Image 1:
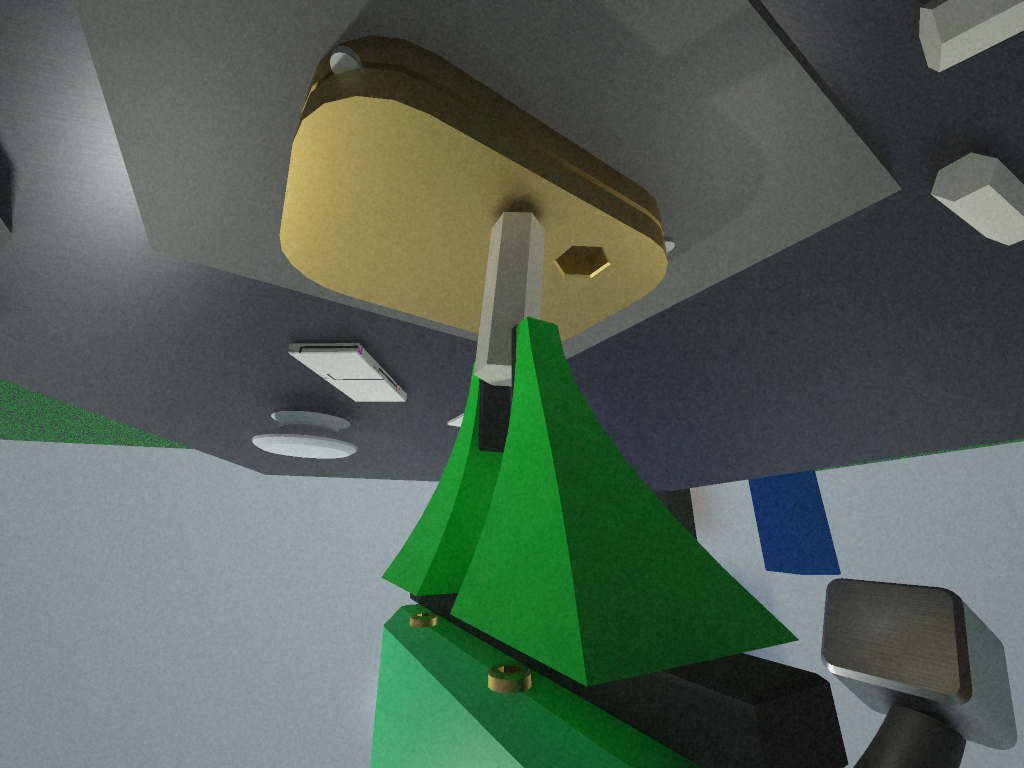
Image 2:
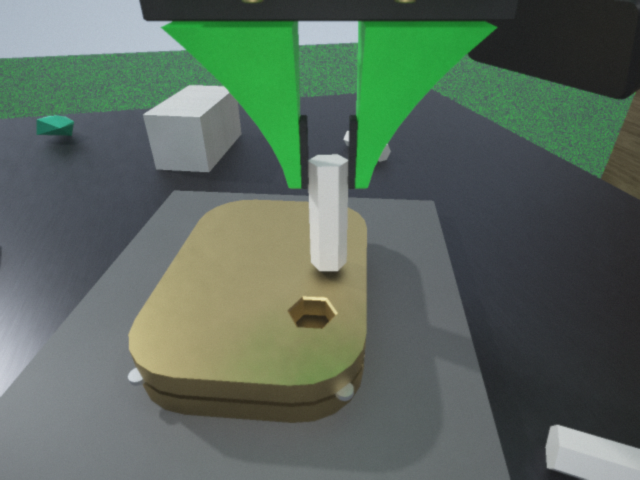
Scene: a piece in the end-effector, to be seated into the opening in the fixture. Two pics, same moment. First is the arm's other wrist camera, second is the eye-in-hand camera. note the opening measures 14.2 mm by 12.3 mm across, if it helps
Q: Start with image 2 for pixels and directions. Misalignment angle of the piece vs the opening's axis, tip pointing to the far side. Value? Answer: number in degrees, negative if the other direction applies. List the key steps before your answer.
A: Tip at (328, 262)
30 mm back along its center line: (328, 181)
If it were straight, that would be at (329, 183)
The difference has a component of 2.9 px to the far side
At about 1.44 px/mm, that's 2.9 / 1.44 = 2.0 mm
Its back end leans asin(2.0 / 30) = 4° that way, so its tip points to the near side
Final answer: -4

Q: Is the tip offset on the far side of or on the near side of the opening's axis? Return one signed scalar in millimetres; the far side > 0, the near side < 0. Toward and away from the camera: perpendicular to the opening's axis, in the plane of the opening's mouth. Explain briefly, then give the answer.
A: Image 2: tip at (328, 262), opening at (312, 311)
Image 1: tip at (518, 229), opening at (582, 262)
Let g be the gap along the axis, d the offset away from image 2's camera, and s the offset to the right in image 2
s ≈ 5.5 mm
In image 2 it looks 16.8 mm out along the axis: 0.72 g + 0.69 d - 0.02 s = 16.8
In image 1 it looks -8.9 mm out along the axis: 0.8 g - 0.37 d - 0.47 s = -8.9
Solving: g = 2.3 mm, d = 22.1 mm
Final answer: 22.1

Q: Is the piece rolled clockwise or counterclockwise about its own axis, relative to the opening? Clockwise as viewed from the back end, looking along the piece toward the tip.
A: Counterclockwise

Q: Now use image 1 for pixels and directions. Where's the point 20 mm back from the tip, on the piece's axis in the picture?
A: (511, 303)

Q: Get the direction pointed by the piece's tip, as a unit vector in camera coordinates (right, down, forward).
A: [0.08, -0.92, 0.38]

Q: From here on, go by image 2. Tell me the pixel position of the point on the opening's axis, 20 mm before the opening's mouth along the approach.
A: (311, 259)

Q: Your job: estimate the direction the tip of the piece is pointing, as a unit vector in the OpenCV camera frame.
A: [0.01, 0.87, 0.50]

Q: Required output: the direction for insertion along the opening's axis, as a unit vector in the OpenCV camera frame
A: [0.00, 0.83, 0.56]

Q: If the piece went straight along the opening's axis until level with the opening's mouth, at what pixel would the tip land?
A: (328, 267)

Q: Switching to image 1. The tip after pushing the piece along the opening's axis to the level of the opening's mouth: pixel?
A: (518, 222)
